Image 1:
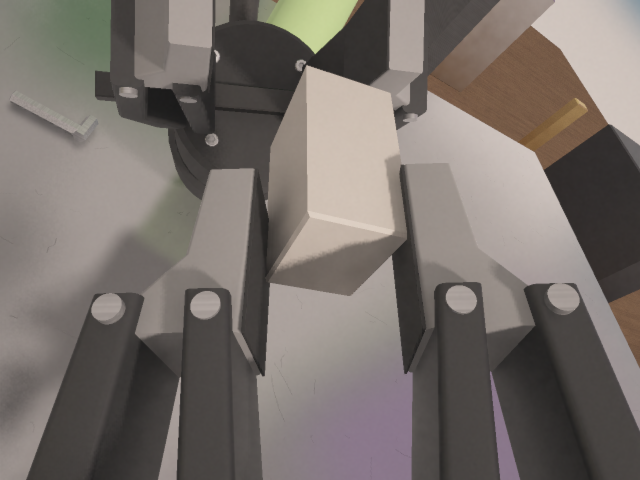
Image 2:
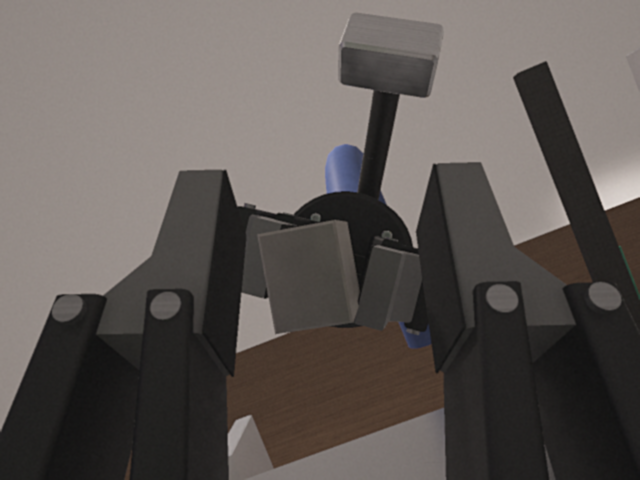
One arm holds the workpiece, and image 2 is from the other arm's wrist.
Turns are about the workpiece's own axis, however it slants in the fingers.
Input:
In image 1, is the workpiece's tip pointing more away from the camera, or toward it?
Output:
Away
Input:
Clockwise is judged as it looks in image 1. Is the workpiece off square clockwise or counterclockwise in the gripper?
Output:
Clockwise
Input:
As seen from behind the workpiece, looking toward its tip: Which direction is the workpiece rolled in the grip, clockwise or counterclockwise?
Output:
Clockwise
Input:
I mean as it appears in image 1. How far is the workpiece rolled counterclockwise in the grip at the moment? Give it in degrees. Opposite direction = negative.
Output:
-24
